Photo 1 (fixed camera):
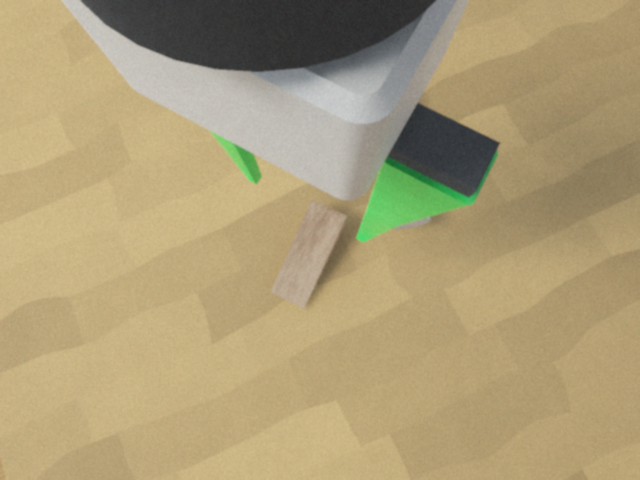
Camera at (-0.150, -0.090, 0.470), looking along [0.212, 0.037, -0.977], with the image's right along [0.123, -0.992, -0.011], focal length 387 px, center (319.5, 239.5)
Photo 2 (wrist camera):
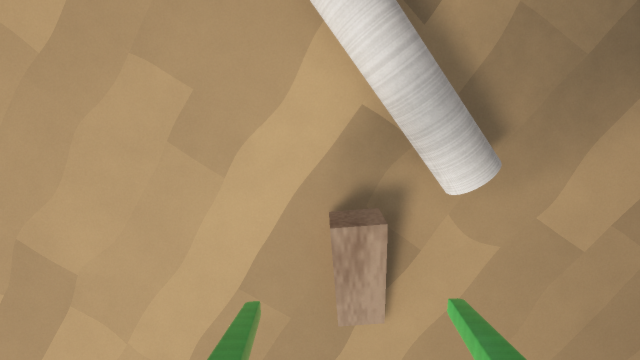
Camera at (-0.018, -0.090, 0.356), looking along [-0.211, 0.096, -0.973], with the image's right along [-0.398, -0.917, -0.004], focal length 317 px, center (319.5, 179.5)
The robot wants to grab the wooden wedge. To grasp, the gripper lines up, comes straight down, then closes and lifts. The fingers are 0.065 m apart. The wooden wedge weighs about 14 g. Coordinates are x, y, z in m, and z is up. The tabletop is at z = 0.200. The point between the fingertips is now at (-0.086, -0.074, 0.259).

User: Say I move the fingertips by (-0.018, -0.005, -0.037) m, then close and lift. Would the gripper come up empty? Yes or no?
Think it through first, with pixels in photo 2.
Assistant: Open fingertips: (301, 287) and (439, 284)
Their height above the table: 0.022 m
Way in: clear.
Between the pads: nothing. They close 0.007 m short of it.
Answer: Yes

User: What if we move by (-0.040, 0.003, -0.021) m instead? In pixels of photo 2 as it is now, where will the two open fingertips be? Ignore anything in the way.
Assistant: (303, 353) and (452, 352)

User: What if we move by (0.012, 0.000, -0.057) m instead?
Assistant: (271, 220) and (397, 218)
